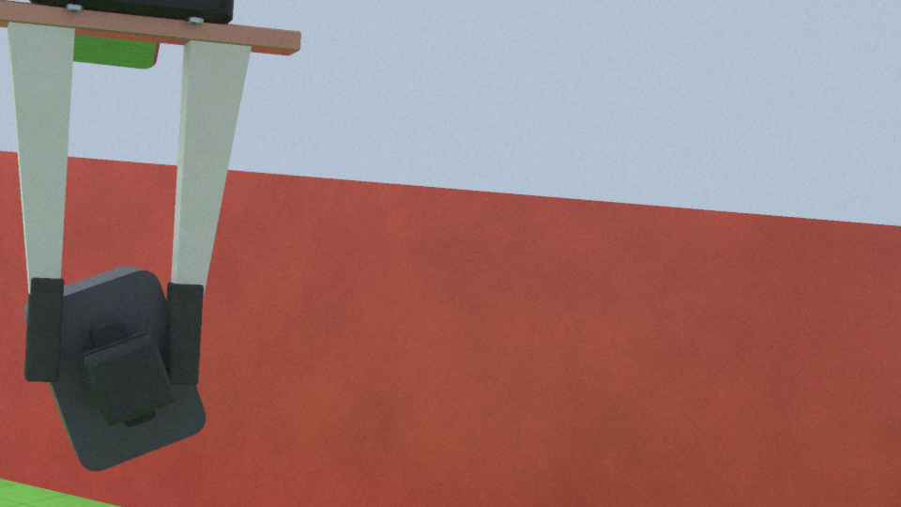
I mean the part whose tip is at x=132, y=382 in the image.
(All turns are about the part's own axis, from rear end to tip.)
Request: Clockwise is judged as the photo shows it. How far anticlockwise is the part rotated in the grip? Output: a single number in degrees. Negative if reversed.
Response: 22
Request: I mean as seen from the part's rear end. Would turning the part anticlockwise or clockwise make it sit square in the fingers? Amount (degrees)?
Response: anticlockwise, 22°
